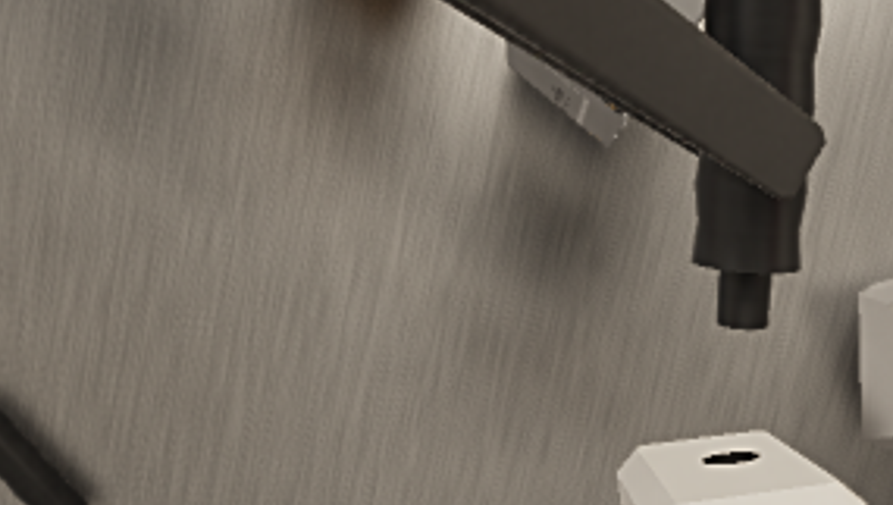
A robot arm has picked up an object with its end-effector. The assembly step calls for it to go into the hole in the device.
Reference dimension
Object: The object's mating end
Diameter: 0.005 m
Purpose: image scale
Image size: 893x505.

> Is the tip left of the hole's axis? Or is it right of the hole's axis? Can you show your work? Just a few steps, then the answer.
Tip at (742, 325), hole at (731, 458)
Gap along the axis ≈ 11.4 mm
Pushed straight in, it lands at (752, 443)
Its miss has a component of 22.8 px right
Scale that way ≈ 10.56 px/mm
Offset = 22.8 / 10.56 = 2.2 mm
So: right

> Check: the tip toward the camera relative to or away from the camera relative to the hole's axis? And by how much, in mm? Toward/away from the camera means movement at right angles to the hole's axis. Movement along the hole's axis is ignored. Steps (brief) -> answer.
Tip at (742, 325), hole at (731, 458)
Gap along the axis ≈ 11.4 mm
Pushed straight in, it lands at (752, 443)
Its miss has a component of 12.5 px away from the camera
Scale that way ≈ 2.04 px/mm
Offset = 12.5 / 2.04 = 6.1 mm
So: 6.1 mm away

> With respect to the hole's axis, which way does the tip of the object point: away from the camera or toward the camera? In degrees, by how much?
6 degrees away

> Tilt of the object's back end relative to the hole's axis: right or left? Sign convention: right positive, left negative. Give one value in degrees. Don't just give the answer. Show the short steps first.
Tip at (742, 325)
20 mm back along its center line: (757, 97)
If it were straight, that would be at (721, 99)
The difference has a component of 35.1 px right
At about 11.26 px/mm, that's 35.1 / 11.26 = 3.1 mm
Its back end leans asin(3.1 / 20) = 9° that way, so its tip points left
So: +9
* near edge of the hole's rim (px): (731, 464)
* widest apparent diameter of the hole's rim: 59 px
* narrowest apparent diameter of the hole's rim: 12 px
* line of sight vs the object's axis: 79 degrees
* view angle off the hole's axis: 79 degrees
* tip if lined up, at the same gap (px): (719, 333)
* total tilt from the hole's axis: 11 degrees
